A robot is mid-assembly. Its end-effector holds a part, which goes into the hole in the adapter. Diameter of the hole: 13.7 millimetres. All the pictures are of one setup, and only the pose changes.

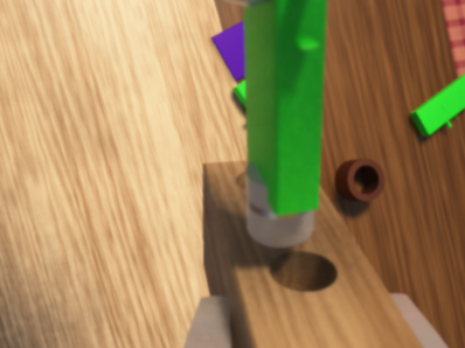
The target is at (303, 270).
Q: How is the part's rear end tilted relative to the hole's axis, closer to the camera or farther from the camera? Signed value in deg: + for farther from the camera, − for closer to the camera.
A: -4
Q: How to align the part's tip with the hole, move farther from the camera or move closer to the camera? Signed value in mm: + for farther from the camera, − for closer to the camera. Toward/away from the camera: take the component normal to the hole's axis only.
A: -4.1

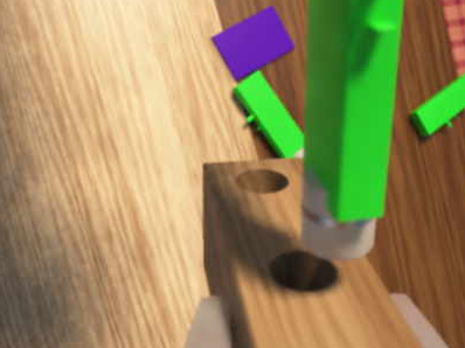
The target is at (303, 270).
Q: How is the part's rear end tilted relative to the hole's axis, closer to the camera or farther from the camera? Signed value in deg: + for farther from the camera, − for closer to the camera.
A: 1
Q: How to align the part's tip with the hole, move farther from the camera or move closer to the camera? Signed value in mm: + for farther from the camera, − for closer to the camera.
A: 4.0

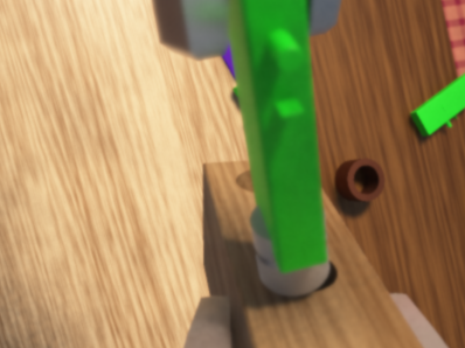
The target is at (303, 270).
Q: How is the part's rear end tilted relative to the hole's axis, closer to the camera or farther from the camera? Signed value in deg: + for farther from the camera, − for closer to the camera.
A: -10
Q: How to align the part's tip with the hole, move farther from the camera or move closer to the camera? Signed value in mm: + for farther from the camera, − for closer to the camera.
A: 4.8

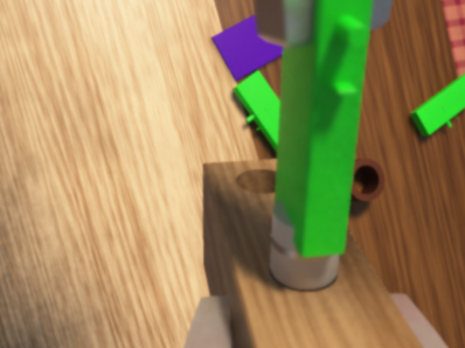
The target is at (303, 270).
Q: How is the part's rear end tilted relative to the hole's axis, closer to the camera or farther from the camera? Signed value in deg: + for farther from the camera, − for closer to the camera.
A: 0
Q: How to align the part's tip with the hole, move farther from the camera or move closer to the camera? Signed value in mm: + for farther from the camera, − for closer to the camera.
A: 0.0

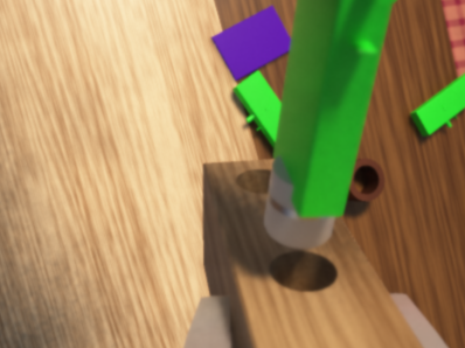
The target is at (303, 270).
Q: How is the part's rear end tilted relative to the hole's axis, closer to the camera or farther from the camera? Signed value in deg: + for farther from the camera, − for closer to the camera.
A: -5
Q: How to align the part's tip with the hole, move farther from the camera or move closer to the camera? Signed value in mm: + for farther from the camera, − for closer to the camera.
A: -1.5

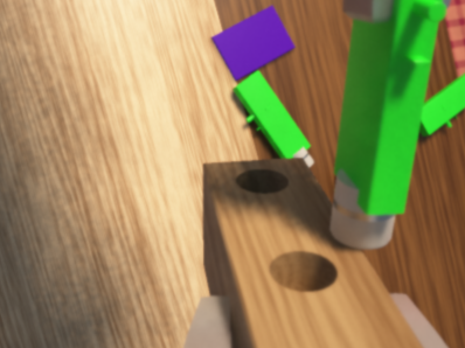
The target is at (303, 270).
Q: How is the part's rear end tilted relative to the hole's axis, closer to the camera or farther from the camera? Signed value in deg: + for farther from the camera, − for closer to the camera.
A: 2
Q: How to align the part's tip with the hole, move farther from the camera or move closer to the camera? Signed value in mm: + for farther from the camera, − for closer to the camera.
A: -15.6

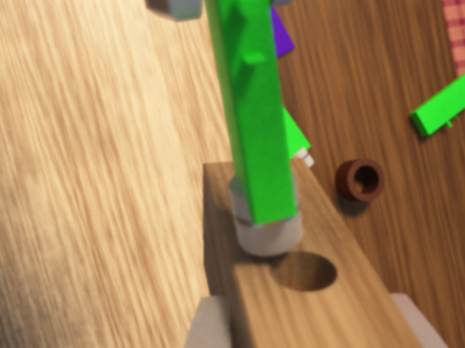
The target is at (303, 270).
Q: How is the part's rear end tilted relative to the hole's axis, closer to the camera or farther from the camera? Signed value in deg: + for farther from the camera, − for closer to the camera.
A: -2
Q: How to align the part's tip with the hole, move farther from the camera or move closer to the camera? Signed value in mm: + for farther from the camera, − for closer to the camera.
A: -5.9
